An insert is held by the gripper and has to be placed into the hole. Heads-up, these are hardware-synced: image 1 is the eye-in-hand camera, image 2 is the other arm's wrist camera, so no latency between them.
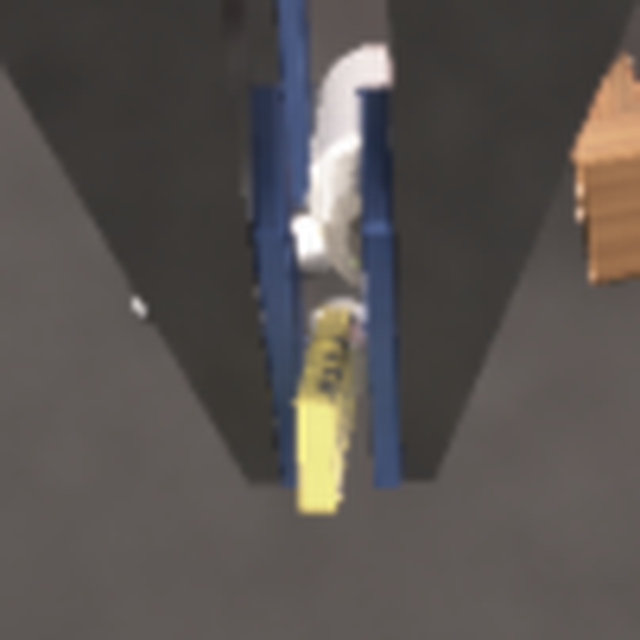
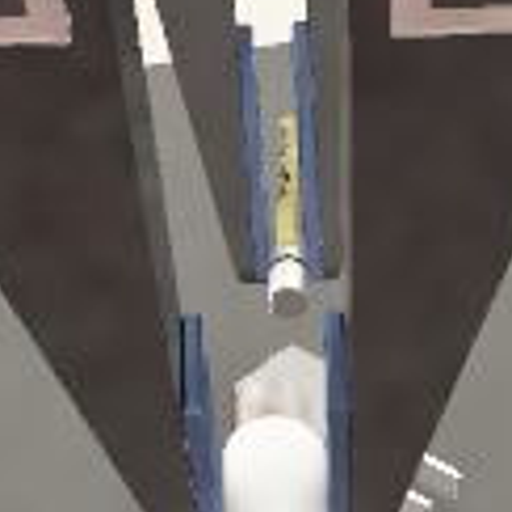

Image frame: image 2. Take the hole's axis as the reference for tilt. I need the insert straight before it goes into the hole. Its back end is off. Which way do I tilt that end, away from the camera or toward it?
Away from the camera.

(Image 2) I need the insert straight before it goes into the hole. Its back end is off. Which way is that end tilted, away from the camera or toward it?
Toward the camera.

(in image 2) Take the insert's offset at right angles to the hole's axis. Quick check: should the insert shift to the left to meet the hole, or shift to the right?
It should shift to the left.

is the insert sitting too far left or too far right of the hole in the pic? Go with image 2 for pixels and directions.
too far right
